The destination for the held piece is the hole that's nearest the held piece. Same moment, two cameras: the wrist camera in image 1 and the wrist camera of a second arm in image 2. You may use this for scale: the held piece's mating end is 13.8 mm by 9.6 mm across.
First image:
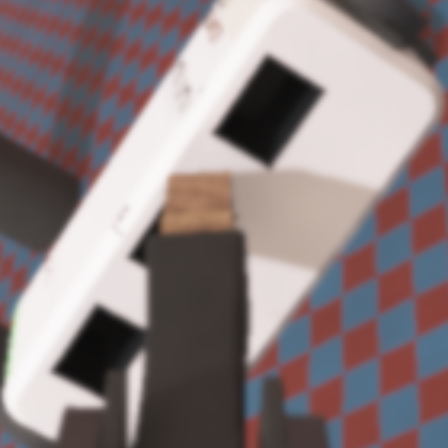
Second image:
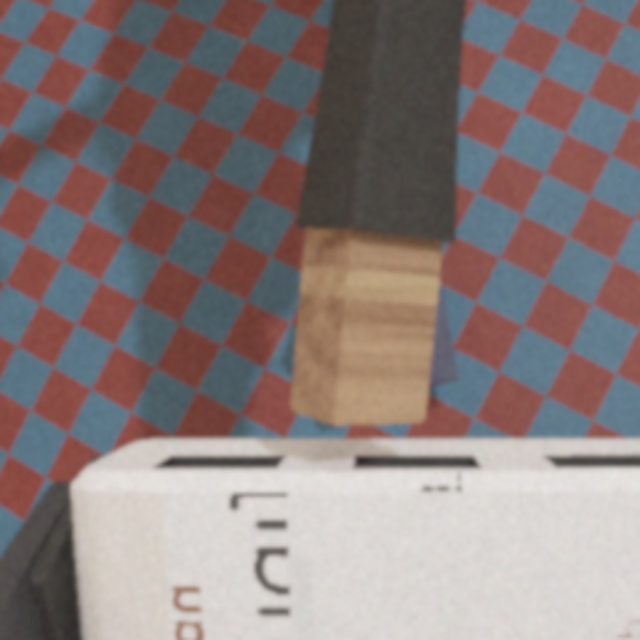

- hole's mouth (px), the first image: (181, 237)
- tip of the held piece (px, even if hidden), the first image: (202, 211)
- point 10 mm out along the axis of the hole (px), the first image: (185, 263)
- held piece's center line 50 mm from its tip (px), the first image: (195, 396)
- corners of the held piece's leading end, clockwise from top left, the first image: (169, 174), (229, 170), (234, 247), (176, 250)
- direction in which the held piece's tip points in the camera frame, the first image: [0.02, -0.51, 0.86]
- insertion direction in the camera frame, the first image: [-0.07, -0.47, 0.88]
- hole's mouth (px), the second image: (416, 461)
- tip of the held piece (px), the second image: (357, 417)
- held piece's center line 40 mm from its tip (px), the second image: (389, 95)
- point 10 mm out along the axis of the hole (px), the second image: (416, 382)
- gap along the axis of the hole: 6 mm
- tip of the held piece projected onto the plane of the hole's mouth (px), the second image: (357, 463)
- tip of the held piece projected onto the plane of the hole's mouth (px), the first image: (199, 196)

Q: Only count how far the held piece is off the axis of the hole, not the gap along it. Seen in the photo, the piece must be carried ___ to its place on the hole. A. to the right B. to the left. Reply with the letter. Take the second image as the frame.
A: A

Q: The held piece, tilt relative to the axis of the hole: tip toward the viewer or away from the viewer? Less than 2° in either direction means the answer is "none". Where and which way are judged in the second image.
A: away

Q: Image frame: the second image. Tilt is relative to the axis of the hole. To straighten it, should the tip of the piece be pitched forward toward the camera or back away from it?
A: The tip should be pitched forward toward the camera.

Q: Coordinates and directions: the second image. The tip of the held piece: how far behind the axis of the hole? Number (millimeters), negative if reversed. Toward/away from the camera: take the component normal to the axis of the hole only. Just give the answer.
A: -1

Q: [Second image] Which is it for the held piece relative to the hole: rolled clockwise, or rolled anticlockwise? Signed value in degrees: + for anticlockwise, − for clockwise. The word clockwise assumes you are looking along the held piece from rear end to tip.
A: 38

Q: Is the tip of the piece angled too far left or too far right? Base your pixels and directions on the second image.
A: Too far left

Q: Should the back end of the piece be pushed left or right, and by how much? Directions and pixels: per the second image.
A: Left, 5°
